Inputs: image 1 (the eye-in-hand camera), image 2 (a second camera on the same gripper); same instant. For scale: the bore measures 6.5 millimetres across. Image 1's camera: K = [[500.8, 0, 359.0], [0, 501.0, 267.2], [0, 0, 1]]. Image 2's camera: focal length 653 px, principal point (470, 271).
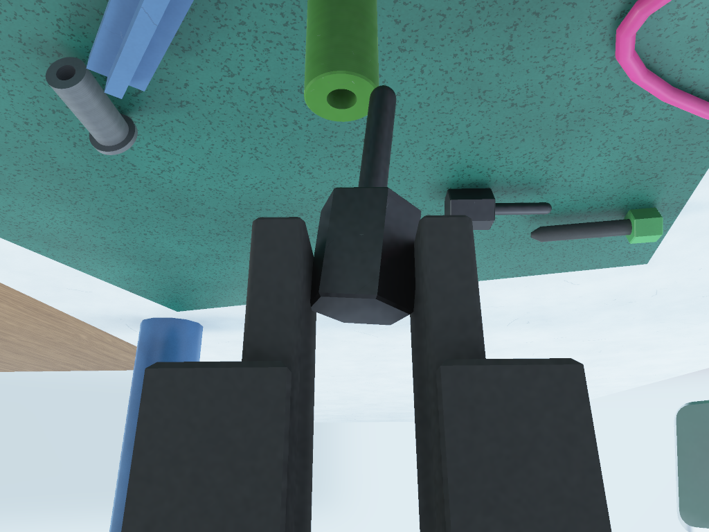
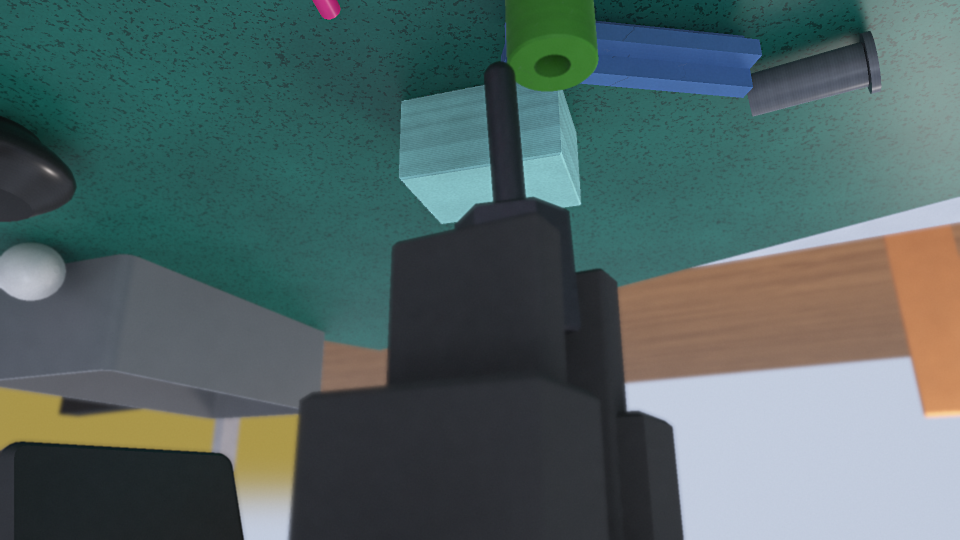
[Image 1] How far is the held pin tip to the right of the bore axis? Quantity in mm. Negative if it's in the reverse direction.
8.8
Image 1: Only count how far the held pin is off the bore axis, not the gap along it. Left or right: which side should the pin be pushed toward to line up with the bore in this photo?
left
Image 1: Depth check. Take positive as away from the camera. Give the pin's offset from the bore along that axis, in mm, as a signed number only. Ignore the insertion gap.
-6.3
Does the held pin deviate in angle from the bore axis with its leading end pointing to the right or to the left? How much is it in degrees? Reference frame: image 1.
7° right
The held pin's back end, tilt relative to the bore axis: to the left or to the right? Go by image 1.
left
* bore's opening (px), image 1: (341, 99)
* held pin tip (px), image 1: (384, 89)
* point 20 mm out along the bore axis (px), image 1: (341, 181)
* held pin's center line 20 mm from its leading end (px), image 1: (374, 175)
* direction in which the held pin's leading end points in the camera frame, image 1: [0.11, -0.93, 0.35]
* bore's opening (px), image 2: (552, 66)
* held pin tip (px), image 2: (498, 63)
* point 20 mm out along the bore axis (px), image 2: (558, 166)
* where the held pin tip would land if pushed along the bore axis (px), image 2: (498, 50)
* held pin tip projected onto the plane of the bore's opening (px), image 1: (383, 77)
